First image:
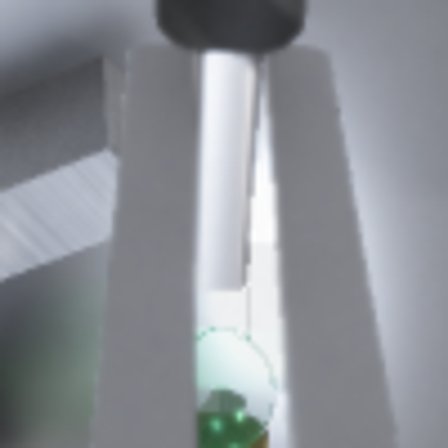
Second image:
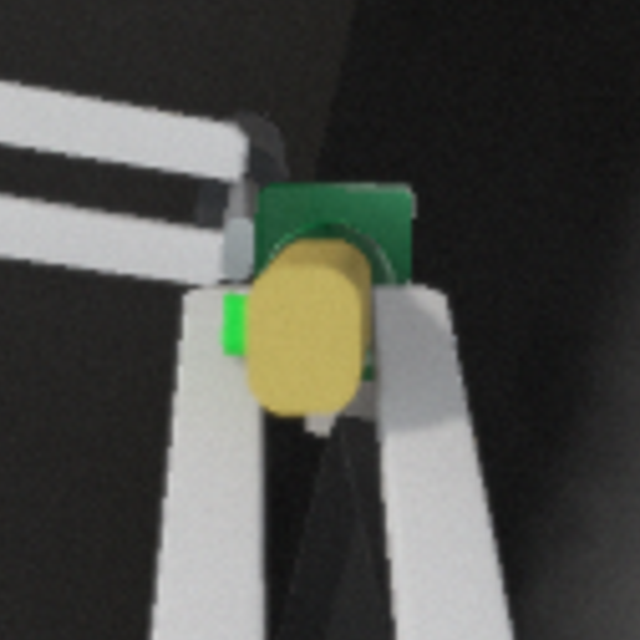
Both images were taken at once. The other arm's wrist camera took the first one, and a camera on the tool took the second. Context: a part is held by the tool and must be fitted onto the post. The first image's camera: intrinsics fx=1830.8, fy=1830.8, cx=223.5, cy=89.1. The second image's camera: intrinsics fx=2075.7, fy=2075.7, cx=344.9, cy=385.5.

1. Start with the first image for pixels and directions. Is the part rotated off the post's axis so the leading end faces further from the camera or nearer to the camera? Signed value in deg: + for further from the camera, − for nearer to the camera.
5
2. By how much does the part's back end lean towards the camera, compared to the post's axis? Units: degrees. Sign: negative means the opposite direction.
5
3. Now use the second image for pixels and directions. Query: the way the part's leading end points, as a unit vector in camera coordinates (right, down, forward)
[0.05, -0.15, 0.99]
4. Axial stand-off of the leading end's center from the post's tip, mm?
12.5 mm
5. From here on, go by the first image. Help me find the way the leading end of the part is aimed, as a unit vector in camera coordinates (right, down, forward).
[-0.02, -0.79, -0.62]
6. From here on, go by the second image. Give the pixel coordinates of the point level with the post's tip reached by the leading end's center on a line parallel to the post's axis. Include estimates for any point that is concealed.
(333, 256)
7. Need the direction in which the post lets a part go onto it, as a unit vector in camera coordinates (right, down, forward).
[-0.04, -0.21, 0.98]
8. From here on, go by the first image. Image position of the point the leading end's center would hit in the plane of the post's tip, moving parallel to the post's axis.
(222, 211)
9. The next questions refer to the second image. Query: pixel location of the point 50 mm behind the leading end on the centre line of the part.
(306, 333)
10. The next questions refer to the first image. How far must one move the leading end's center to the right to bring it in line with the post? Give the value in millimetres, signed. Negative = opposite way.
-0.2
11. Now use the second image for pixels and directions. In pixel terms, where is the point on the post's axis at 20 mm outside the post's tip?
(236, 279)
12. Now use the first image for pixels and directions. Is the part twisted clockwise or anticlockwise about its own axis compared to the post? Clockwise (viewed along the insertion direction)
Anticlockwise
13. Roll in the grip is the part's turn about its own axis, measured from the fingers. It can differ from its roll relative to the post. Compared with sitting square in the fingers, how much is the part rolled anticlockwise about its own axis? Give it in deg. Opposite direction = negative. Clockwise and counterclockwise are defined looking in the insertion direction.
0
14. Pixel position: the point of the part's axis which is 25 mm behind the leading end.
(223, 418)
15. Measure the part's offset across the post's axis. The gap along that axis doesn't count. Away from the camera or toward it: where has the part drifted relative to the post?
Away from it
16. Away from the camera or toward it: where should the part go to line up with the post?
Toward it
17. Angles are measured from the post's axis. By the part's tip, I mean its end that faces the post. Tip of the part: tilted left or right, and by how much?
Left by 3°
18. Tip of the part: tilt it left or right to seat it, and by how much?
Right by 3°
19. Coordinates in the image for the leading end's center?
(219, 280)
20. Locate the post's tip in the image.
(217, 279)
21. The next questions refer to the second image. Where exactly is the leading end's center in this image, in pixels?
(337, 274)
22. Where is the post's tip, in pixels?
(238, 249)
